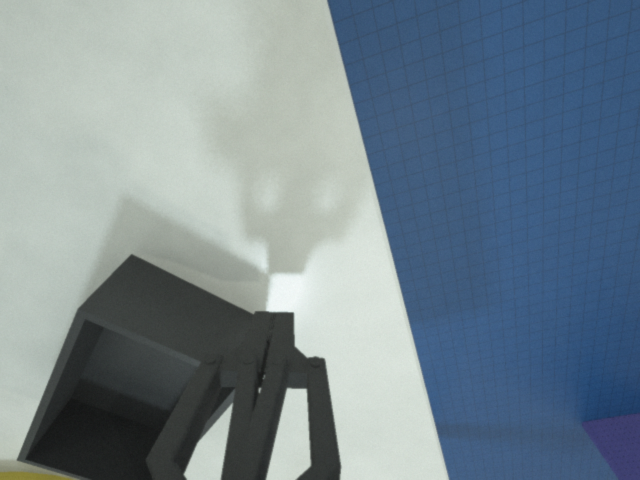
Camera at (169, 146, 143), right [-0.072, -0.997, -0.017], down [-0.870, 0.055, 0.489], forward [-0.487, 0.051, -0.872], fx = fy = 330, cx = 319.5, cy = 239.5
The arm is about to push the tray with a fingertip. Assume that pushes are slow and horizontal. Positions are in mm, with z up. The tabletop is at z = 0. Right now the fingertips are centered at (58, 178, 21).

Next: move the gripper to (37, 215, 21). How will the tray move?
It slides along with almost no turn.
